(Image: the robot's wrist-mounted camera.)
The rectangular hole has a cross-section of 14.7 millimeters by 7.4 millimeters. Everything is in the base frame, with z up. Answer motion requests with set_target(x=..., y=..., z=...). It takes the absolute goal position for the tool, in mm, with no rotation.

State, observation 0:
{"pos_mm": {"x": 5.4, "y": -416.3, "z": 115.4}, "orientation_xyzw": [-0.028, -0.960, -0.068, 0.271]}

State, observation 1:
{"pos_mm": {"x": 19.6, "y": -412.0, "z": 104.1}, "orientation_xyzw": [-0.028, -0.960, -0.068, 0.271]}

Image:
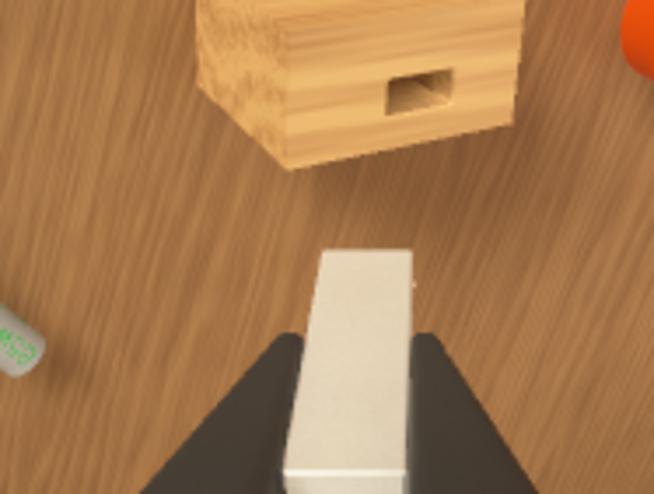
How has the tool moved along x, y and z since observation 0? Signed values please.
{"x": 14.2, "y": 4.3, "z": -11.3}
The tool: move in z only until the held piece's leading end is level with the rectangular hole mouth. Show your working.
Now at {"x": 19.6, "y": -412.0, "z": 104.1}
Move by {"x": 0.0, "y": 0.0, "z": -37.6}
x: 19.6 + 0.0 = 19.6
y: -412.0 + 0.0 = -412.0
z: 104.1 - 37.6 = 66.5
Answer: set_target(x=19.6, y=-412.0, z=66.5)
